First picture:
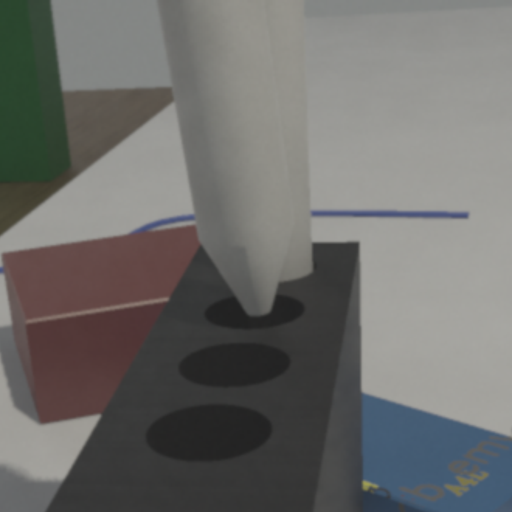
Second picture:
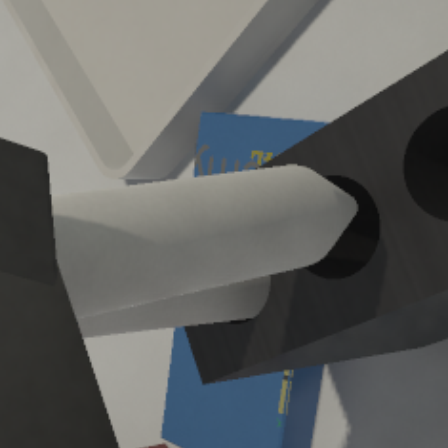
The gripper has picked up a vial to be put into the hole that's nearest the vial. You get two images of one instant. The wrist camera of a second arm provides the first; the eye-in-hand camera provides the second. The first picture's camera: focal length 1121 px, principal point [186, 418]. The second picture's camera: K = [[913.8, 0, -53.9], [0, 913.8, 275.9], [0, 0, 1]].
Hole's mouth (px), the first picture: [254, 310]
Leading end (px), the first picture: [259, 311]
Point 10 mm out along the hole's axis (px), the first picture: [251, 249]
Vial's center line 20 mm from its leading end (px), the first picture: [238, 184]
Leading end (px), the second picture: [346, 207]
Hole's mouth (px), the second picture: [331, 227]
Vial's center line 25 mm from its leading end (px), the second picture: [237, 226]
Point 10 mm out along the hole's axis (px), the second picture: [289, 229]
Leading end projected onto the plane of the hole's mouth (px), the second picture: [352, 206]
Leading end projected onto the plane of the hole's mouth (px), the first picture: [259, 320]

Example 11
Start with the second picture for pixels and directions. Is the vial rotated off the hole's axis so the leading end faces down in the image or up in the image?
Up

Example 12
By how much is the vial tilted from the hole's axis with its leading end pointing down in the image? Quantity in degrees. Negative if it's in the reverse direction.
-5

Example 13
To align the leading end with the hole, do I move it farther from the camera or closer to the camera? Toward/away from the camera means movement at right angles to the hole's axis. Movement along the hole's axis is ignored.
Farther

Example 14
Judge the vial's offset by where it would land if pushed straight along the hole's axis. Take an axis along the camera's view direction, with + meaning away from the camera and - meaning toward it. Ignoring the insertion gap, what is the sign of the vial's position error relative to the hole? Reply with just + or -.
-

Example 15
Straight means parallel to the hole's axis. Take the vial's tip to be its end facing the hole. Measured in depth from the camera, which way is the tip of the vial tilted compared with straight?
Away from the camera

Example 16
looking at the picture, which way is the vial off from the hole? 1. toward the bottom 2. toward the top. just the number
2
